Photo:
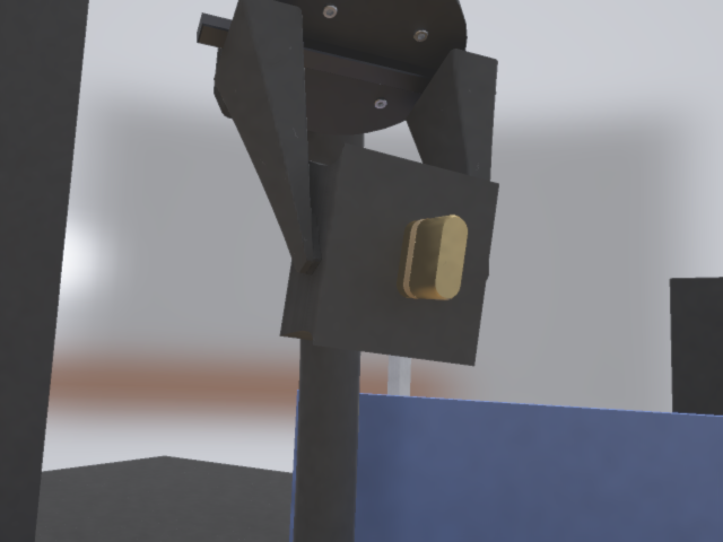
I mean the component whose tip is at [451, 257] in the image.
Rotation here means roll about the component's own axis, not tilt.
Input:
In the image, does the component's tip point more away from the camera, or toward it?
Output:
toward

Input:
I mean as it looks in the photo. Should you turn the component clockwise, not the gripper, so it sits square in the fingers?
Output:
no
